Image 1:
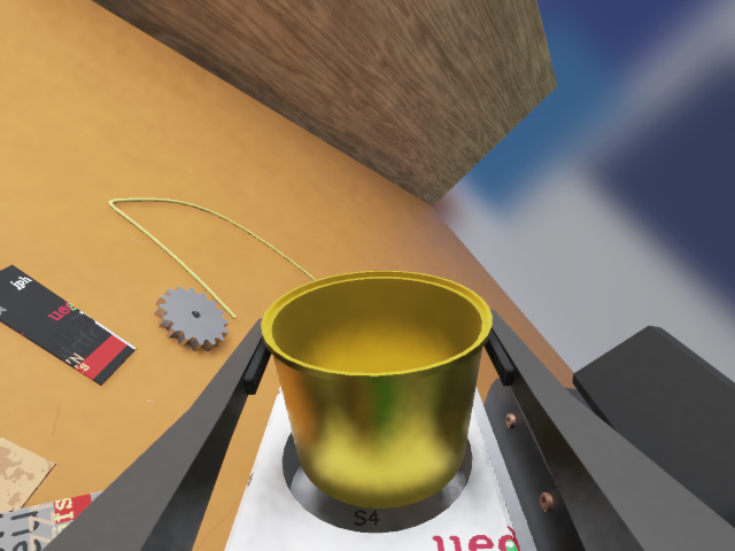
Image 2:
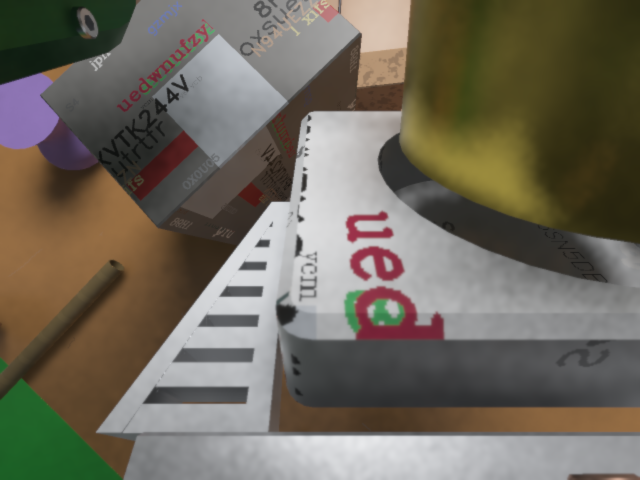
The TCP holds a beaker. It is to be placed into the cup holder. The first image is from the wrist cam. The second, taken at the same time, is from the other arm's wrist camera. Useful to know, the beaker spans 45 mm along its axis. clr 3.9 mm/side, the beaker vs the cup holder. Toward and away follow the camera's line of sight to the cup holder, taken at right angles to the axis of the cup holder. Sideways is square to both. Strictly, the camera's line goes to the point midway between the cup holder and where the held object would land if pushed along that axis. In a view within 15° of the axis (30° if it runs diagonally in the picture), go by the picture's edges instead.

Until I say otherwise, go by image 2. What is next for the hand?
It's lined up and straight, so push it straight in.
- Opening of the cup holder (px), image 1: [376, 446]
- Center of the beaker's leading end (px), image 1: [380, 435]
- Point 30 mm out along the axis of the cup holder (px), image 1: [373, 369]
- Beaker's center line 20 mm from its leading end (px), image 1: [378, 384]
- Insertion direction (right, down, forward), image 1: [0.04, 0.93, 0.36]
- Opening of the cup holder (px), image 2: [535, 170]
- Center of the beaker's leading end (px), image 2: [548, 151]
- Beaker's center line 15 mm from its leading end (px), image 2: [596, 56]
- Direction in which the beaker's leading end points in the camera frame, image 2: [0.00, 0.77, 0.63]
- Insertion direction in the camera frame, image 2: [0.00, 0.77, 0.63]
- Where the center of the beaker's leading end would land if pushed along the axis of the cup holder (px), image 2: [537, 174]
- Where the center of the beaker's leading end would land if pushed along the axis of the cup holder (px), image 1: [381, 447]
